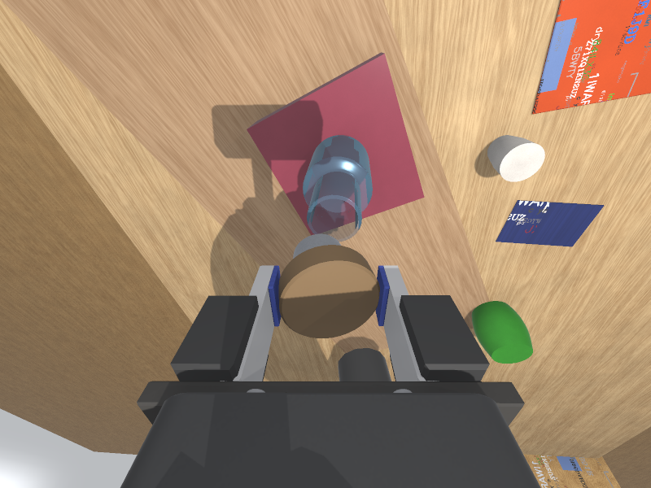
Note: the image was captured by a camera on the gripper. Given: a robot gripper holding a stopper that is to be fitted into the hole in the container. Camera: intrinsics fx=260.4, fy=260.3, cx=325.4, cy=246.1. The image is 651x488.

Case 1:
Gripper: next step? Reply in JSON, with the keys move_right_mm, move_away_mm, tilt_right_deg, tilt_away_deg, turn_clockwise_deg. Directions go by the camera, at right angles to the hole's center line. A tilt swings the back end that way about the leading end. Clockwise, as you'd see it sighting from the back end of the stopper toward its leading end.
{"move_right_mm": 6.1, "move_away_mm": 0.9, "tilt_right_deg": -14, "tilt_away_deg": 8, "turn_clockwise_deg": 0}
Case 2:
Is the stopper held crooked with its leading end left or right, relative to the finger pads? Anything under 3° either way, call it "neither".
Left
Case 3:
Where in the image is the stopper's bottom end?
(318, 255)
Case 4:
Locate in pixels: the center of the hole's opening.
(334, 220)
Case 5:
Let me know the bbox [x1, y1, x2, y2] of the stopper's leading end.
[293, 234, 342, 275]
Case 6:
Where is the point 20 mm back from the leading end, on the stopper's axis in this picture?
(325, 280)
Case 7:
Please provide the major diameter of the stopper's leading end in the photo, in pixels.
50
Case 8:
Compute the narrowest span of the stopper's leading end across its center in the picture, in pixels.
41
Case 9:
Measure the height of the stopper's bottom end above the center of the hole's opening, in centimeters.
3.66
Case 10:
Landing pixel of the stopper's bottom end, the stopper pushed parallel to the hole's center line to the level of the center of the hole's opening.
(324, 217)
